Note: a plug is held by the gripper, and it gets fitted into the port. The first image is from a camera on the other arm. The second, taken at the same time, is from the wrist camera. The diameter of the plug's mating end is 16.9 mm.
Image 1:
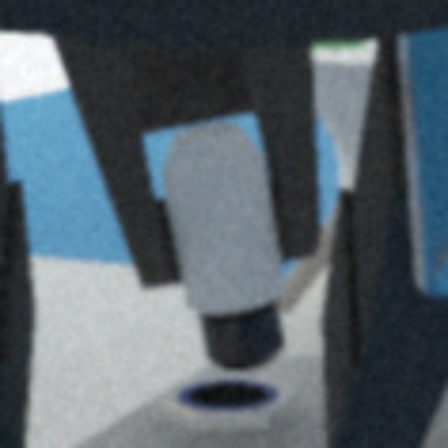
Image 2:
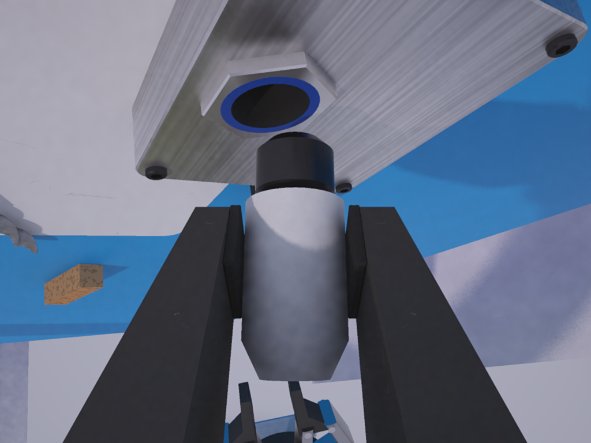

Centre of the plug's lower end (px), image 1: x=247, y=361
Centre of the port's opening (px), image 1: x=228, y=395
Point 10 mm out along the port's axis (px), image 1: x=227, y=349
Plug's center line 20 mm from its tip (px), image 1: x=231, y=269
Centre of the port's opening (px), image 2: x=270, y=107
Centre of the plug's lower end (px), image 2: x=294, y=144
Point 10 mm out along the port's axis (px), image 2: x=277, y=148
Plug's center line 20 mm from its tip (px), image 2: x=294, y=232
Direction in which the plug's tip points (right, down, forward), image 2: [0.00, -0.96, 0.28]
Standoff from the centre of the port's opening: 0.008 m
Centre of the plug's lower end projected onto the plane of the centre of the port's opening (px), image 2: x=289, y=112
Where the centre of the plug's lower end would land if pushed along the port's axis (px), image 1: x=248, y=398
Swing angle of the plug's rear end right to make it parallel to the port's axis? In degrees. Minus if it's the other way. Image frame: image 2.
9
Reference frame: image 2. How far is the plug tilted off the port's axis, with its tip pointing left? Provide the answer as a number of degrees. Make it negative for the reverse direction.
-9
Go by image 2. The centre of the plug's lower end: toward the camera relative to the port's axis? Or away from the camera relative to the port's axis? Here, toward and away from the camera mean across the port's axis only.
Away
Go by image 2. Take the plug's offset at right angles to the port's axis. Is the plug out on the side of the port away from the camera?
Yes
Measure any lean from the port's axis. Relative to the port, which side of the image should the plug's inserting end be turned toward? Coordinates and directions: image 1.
Left
